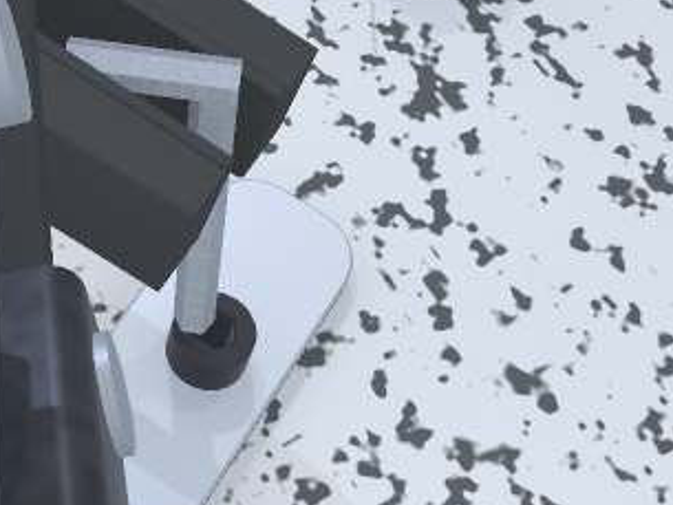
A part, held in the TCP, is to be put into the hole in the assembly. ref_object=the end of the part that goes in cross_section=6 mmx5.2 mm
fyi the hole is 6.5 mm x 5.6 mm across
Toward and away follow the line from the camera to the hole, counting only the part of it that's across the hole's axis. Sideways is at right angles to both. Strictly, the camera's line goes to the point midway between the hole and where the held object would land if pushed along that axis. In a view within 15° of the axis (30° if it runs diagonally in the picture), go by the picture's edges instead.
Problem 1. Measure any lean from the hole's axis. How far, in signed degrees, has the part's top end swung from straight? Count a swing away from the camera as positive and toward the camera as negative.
+5°
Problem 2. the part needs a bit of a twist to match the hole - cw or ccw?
cw
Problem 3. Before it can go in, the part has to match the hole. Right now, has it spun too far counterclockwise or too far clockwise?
counterclockwise
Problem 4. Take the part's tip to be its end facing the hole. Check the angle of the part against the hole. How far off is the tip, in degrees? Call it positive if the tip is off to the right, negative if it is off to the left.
+7°
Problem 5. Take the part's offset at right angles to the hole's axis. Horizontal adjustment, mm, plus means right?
3.3 mm
